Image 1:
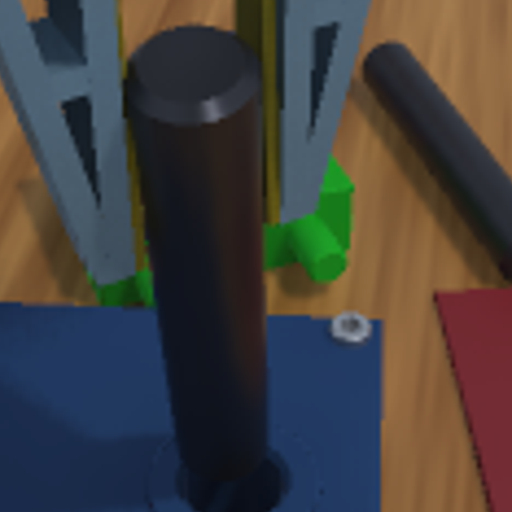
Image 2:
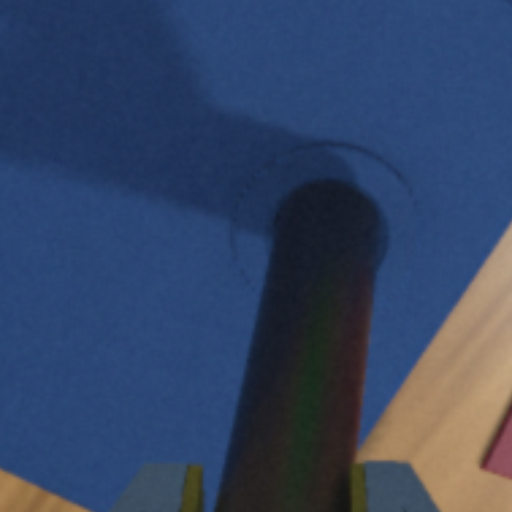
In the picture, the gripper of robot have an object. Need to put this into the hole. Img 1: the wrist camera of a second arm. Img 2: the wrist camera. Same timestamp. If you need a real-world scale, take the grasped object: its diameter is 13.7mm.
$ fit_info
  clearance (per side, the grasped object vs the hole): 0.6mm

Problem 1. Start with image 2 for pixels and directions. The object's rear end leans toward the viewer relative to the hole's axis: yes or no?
no

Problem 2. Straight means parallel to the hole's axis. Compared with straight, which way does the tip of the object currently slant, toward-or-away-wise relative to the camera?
Toward the camera

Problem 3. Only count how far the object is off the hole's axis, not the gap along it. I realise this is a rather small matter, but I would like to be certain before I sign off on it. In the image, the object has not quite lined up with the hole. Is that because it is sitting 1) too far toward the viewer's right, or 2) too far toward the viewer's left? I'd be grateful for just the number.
1

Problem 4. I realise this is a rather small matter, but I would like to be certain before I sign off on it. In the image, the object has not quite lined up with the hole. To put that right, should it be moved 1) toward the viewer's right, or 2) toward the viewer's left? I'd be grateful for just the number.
2

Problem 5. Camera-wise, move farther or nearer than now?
Farther

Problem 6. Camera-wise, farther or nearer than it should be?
Nearer

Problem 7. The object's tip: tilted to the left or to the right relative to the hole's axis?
right

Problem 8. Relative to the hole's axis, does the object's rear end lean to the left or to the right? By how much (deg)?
left, 9 degrees
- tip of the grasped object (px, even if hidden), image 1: (223, 444)
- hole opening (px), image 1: (233, 479)
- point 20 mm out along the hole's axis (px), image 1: (230, 383)
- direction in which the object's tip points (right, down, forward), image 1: [-0.01, 0.51, 0.86]
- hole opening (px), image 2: (326, 237)
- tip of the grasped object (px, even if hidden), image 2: (330, 221)
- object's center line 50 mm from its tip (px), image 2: (288, 479)
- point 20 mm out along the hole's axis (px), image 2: (333, 294)
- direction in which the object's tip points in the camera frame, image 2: [0.12, -0.61, 0.78]
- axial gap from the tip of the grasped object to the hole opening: 0.0039 m
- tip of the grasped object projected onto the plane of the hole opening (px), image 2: (328, 211)
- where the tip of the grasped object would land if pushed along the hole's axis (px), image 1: (224, 462)
